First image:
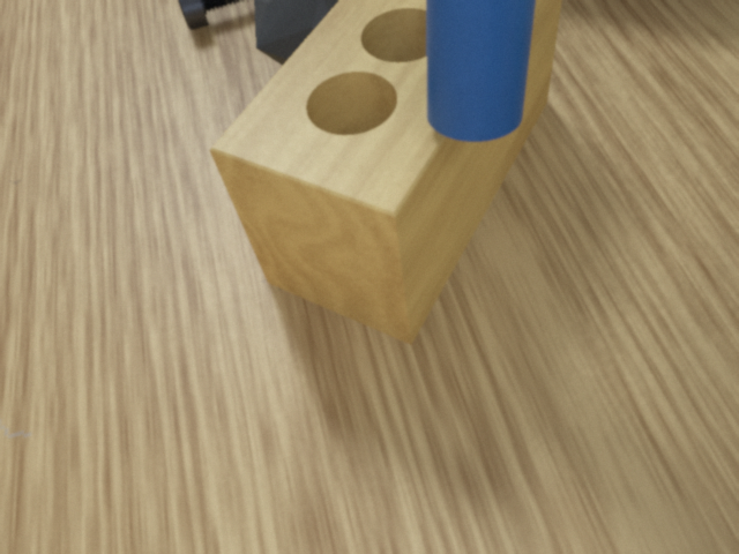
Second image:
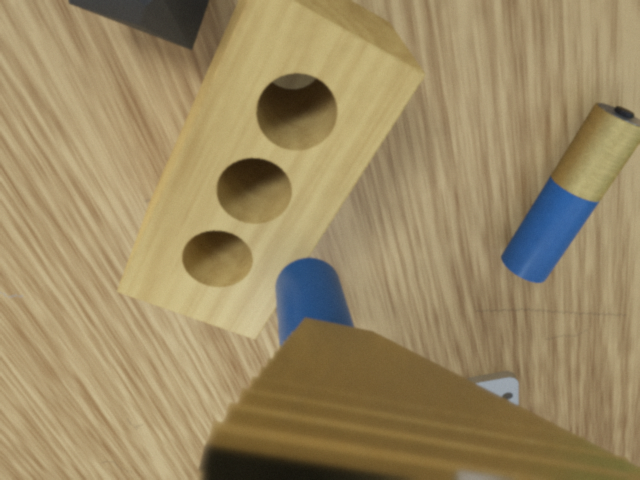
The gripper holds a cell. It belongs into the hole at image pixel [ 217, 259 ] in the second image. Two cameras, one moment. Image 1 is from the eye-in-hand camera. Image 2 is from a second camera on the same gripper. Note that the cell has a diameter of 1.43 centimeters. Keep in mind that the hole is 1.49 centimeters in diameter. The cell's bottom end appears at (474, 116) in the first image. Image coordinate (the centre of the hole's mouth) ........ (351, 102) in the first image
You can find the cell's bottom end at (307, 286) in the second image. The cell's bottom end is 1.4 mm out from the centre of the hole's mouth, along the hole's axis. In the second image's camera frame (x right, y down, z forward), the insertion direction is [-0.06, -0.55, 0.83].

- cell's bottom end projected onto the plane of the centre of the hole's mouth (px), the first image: (473, 123)
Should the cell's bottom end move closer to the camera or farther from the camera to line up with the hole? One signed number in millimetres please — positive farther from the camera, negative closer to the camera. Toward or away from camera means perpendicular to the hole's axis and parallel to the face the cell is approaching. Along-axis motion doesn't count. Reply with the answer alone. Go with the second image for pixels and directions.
-5.6
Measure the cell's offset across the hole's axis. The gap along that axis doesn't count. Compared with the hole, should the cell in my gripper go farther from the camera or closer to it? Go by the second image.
It should go closer to the camera.
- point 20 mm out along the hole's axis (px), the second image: (208, 323)
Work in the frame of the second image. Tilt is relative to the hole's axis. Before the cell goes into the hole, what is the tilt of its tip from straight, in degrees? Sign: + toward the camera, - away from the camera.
-11°
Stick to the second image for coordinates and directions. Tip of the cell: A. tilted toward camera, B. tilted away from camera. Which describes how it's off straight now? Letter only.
B
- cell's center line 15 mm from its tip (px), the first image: (479, 20)
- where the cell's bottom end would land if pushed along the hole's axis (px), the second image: (307, 282)
